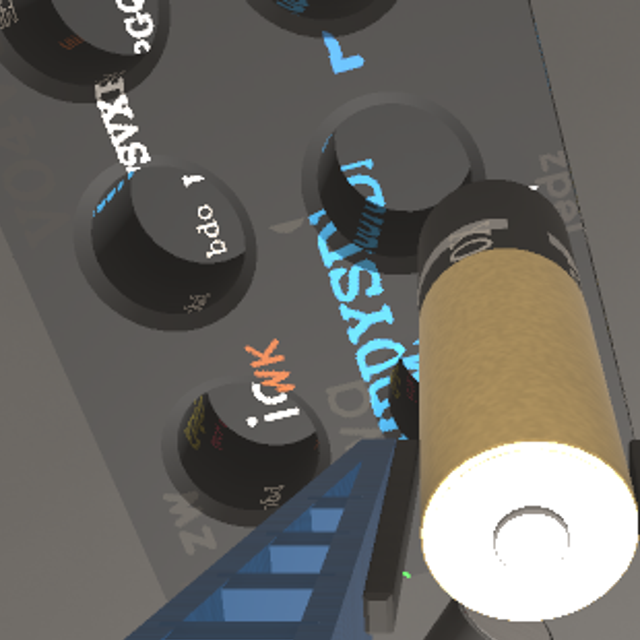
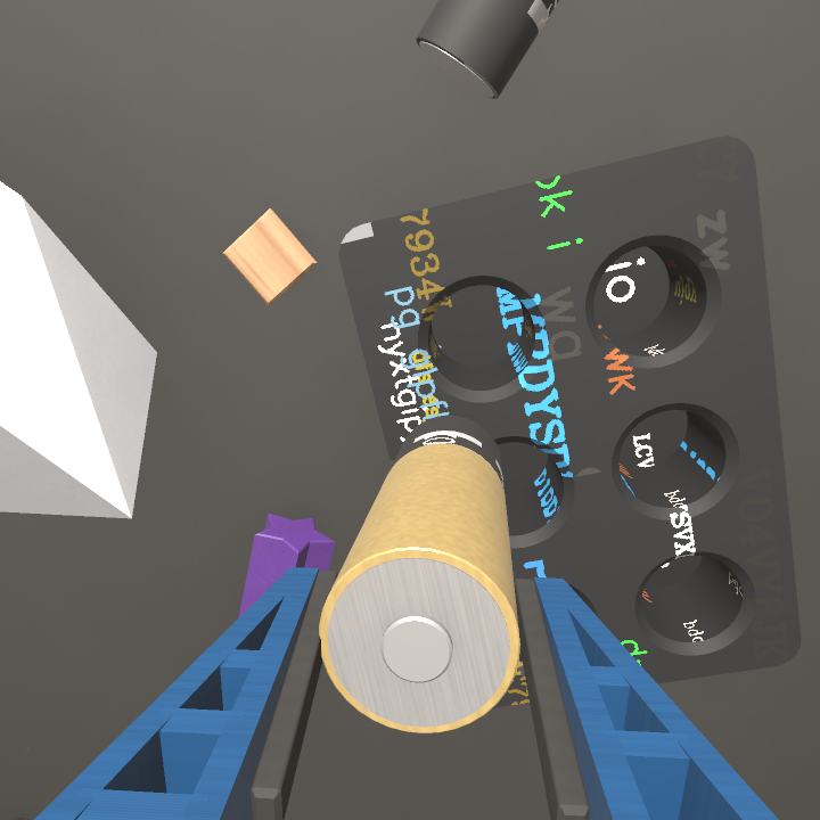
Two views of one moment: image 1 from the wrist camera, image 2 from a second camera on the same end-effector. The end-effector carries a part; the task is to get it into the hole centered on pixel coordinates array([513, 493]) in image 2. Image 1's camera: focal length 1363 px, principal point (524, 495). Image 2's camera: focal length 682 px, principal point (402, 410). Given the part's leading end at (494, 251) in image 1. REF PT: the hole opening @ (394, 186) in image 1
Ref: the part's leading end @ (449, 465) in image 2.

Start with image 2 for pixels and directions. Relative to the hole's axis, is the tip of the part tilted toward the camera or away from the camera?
Away
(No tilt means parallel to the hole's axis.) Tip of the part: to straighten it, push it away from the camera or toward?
Toward
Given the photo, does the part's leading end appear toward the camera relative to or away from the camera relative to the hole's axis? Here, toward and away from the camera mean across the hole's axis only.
Toward
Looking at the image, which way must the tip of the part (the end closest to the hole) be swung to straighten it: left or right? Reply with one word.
left
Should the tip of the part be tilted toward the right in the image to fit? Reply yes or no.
no
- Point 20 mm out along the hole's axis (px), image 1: (383, 227)
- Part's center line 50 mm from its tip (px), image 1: (517, 431)
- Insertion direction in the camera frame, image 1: [-0.02, -0.46, 0.89]
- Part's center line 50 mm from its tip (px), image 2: (431, 565)
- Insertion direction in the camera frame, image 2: [0.07, -0.27, 0.96]
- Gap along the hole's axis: 5.4 mm
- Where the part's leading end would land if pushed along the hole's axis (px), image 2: (449, 456)
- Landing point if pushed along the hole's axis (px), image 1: (494, 240)
